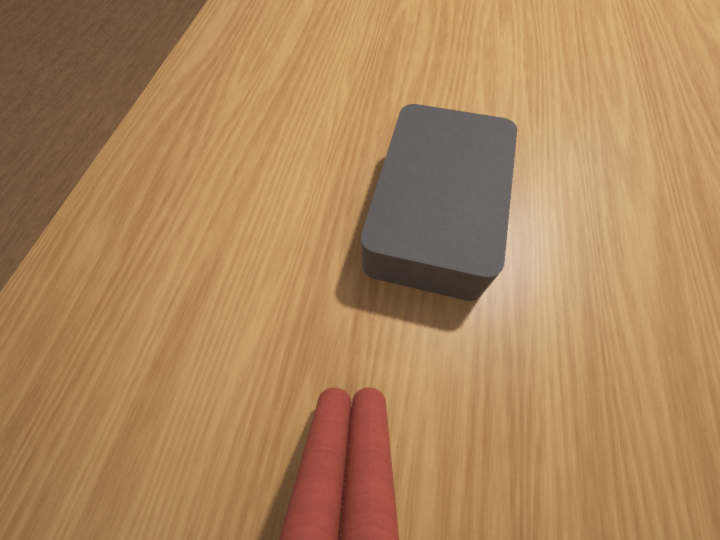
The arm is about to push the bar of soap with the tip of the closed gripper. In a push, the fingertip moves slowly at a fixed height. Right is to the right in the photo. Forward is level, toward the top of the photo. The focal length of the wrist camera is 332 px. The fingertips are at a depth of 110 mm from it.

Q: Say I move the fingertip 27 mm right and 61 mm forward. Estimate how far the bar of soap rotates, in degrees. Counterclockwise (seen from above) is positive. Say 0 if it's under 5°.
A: 0

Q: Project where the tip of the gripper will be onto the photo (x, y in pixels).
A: (419, 243)

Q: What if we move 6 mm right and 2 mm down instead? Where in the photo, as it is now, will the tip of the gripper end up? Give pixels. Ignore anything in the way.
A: (370, 403)

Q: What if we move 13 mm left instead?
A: (314, 403)

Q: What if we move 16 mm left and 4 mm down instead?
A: (305, 403)

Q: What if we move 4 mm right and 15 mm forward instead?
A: (363, 357)

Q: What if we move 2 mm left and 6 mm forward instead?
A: (346, 382)
